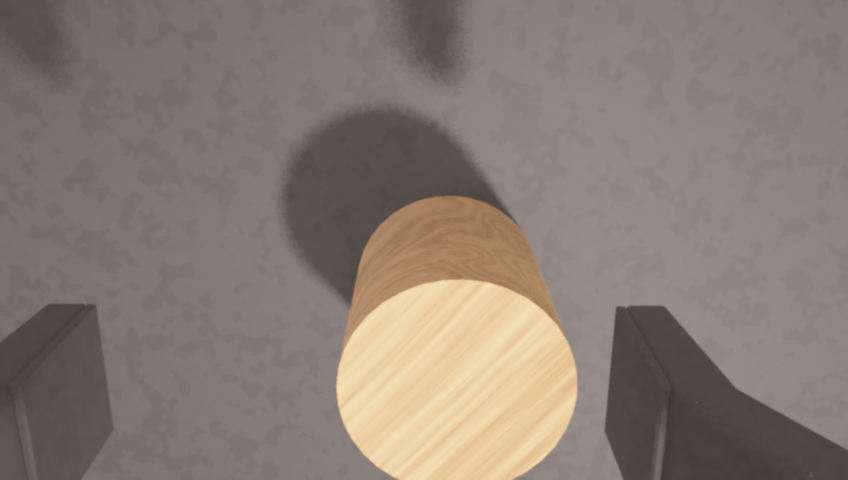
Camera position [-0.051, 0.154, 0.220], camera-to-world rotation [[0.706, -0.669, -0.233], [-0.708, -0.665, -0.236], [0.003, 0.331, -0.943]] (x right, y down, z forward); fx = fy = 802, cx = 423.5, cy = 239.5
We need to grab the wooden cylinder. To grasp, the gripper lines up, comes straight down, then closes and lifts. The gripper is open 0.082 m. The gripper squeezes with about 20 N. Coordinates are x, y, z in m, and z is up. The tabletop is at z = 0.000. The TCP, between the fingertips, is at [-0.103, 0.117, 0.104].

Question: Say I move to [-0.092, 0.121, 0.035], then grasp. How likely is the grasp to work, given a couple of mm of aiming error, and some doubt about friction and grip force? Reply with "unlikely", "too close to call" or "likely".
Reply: unlikely

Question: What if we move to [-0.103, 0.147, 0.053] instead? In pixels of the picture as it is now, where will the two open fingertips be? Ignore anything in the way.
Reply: [79, 164] and [464, 166]

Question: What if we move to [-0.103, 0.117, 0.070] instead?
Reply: [167, 288] and [572, 289]

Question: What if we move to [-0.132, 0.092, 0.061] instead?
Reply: [184, 430] and [542, 431]

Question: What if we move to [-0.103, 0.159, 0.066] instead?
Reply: [6, 139] and [426, 141]

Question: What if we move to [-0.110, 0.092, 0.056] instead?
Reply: [252, 357] and [610, 358]

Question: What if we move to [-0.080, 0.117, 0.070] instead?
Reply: [241, 211] and [660, 213]
